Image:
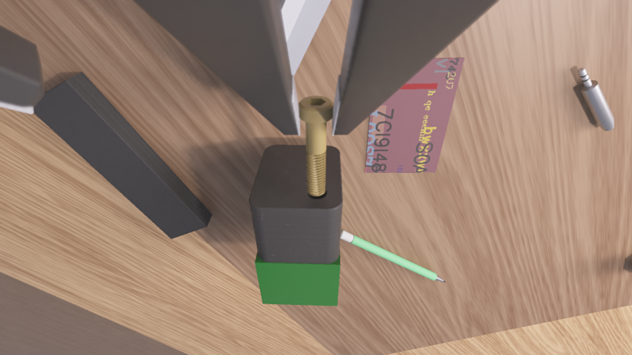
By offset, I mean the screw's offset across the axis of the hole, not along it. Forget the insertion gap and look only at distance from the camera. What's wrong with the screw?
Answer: Too close to the camera.
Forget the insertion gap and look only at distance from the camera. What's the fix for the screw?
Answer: Move it away from the camera.
